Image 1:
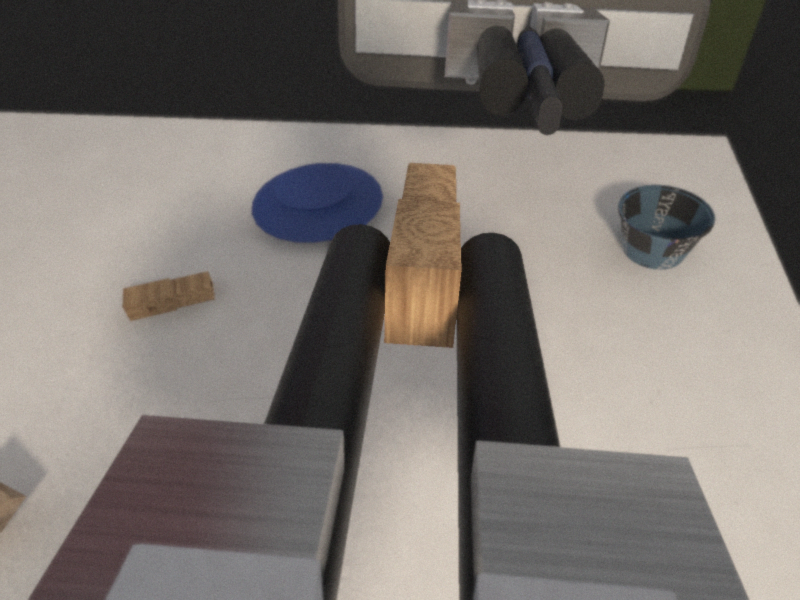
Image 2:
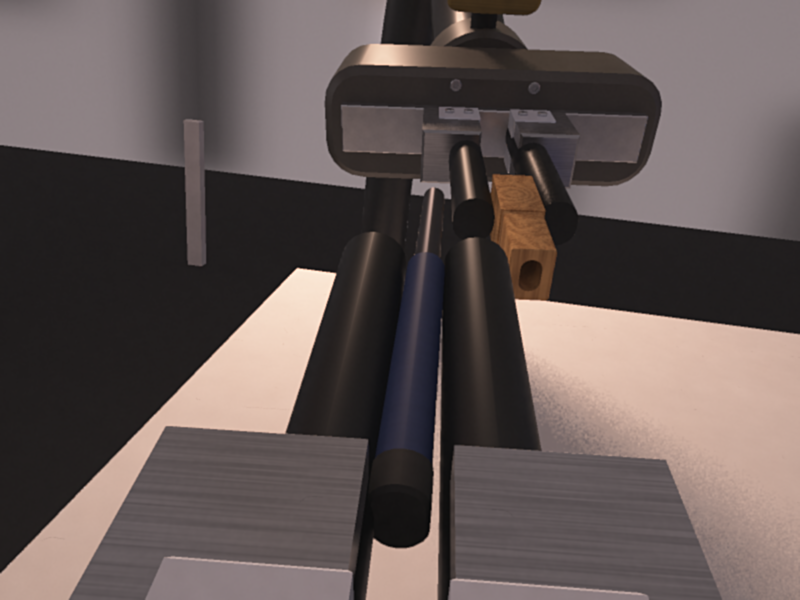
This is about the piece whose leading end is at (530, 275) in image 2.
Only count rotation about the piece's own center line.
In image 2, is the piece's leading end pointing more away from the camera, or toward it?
toward
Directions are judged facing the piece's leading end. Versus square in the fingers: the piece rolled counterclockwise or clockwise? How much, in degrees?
0°
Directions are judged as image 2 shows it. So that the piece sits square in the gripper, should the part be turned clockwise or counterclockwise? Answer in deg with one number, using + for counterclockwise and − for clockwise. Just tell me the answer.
0
